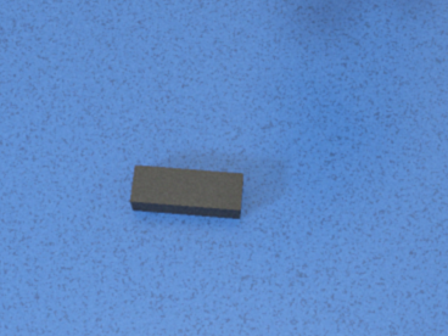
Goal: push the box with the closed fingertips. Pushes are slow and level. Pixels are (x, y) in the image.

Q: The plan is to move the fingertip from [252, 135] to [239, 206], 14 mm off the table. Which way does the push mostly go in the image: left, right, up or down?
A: down

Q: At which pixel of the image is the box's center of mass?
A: [187, 192]

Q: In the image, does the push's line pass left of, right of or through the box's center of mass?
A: Right of it

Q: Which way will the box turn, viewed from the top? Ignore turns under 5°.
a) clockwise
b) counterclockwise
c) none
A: a
